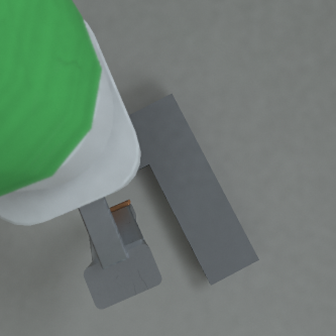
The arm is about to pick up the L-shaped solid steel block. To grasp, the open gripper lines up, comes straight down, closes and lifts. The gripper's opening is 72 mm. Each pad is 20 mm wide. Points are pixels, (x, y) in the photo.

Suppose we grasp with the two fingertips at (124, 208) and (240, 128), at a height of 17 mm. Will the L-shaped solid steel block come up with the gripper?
No.
